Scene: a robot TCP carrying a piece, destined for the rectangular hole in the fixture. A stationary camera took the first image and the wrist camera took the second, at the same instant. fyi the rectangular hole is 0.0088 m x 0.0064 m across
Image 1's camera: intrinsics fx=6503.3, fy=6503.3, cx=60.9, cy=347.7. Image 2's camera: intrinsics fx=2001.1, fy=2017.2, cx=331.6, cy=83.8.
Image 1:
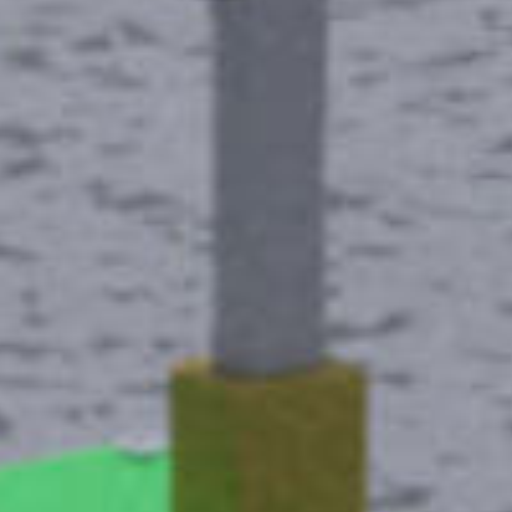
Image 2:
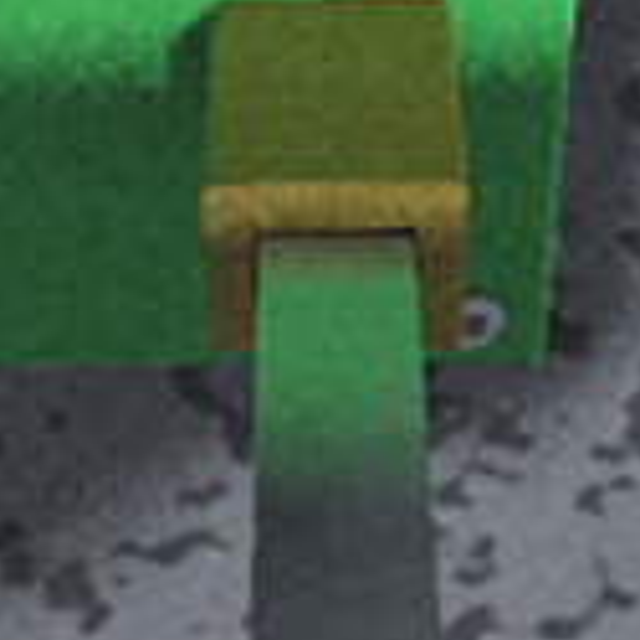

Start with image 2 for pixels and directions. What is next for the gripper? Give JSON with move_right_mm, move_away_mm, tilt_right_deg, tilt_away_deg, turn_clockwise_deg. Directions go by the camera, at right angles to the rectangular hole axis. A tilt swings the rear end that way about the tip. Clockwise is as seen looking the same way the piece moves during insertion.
{"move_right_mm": 0.0, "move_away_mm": 0.1, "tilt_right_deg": 0, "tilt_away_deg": 0, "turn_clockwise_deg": 0}
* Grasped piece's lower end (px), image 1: [267, 363]
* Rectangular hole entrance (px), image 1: [268, 365]
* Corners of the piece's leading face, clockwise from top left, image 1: [211, 363], [285, 348], [324, 363], [249, 378]
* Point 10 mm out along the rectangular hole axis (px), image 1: [267, 260]
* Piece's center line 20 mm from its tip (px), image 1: [268, 151]
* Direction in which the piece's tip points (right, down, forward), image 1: [0.00, 0.96, 0.28]
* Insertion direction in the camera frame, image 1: [0.01, 0.96, 0.27]
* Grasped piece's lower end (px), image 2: [335, 276]
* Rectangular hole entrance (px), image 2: [335, 275]
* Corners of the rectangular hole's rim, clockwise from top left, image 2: [255, 230], [416, 229], [413, 317], [257, 319]
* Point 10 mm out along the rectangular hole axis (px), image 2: [338, 404]
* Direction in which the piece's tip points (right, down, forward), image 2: [-0.02, -0.59, 0.81]
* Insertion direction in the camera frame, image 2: [-0.01, -0.59, 0.81]
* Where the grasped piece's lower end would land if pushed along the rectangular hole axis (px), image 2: [335, 274]
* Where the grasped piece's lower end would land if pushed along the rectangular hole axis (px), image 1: [267, 365]
